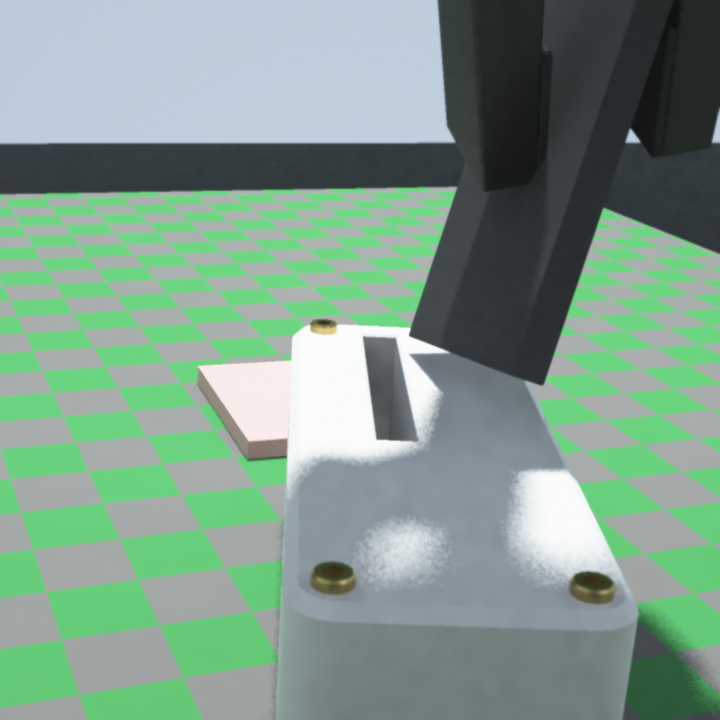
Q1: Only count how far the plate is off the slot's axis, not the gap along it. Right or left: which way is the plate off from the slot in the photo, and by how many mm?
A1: Right, 12.3 mm

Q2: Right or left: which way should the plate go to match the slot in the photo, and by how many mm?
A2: Left, 12.3 mm

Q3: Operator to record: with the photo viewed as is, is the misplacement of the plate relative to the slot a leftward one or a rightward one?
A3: Rightward

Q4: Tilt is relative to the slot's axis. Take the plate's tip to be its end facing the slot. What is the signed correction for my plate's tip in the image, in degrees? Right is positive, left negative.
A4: 13°

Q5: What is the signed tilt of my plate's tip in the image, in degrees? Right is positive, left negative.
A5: -13°

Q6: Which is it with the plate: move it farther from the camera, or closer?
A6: Move it farther from the camera, 6.0 mm.

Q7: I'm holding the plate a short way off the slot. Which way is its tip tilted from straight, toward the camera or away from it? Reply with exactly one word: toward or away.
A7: toward

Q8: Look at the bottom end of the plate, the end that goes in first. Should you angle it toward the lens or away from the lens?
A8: away

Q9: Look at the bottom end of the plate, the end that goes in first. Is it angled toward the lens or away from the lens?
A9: toward
